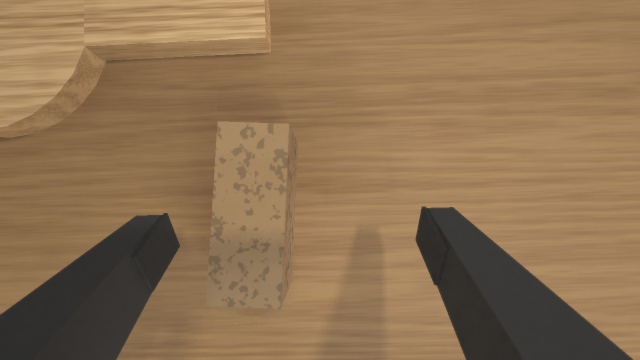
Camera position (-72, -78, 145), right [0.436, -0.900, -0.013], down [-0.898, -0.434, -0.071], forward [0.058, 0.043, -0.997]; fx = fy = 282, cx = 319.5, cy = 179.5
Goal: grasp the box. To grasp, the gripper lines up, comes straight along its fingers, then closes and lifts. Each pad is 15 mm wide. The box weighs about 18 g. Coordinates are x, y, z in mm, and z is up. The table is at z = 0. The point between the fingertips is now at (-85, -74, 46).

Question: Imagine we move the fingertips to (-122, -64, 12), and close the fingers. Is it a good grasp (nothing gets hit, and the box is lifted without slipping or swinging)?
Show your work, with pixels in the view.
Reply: Open fingertips: (158, 286) and (341, 281)
Their height above the table: 12 mm
Way in: clear.
The fingers overlap it by 14 mm from their tips.
Width at the pads: 28 mm
Once gripped, the pads press on it head-on.
Weight: about 18 g
Center of mass: (259, 210)
The pads can hold that.
Answer: Yes
